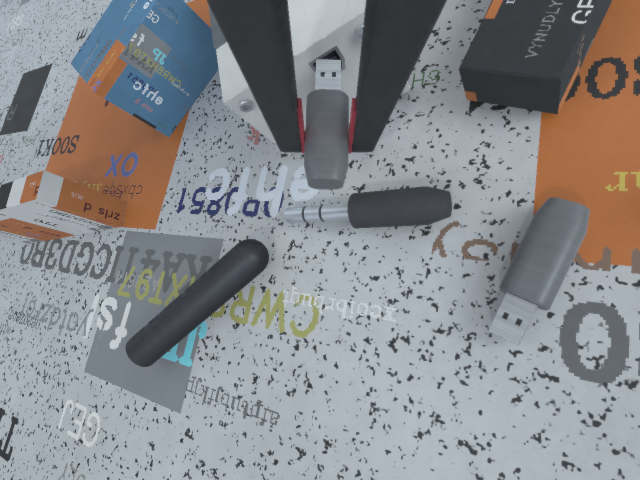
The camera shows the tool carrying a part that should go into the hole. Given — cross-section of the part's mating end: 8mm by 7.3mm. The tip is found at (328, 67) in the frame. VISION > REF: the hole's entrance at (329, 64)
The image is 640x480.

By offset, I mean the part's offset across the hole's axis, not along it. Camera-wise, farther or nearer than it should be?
Nearer
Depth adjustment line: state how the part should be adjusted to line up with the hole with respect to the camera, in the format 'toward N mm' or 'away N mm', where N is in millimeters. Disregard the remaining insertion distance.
away 1.3 mm
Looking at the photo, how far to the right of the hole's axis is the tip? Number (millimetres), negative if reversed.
-0.4
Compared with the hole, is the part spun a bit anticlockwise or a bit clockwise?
clockwise
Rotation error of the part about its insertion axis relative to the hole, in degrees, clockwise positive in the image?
+28
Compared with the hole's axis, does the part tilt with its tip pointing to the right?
yes
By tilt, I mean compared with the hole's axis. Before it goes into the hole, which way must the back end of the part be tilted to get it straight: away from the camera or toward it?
The back end must be tilted 6° toward the camera.
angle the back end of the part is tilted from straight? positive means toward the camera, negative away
-6°
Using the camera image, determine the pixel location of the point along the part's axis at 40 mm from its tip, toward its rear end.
(325, 179)
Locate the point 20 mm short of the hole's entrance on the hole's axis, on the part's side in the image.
(342, 110)
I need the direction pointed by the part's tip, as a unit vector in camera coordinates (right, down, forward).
[0.02, -0.97, 0.25]
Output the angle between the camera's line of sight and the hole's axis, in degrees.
43°
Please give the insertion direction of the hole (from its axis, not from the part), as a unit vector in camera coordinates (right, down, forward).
[-0.21, -0.89, 0.40]
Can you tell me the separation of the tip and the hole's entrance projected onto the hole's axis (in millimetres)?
2.2 mm
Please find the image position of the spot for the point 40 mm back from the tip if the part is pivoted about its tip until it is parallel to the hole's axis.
(358, 166)
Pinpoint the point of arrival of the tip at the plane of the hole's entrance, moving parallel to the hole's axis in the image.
(327, 62)
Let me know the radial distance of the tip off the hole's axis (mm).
1.3 mm
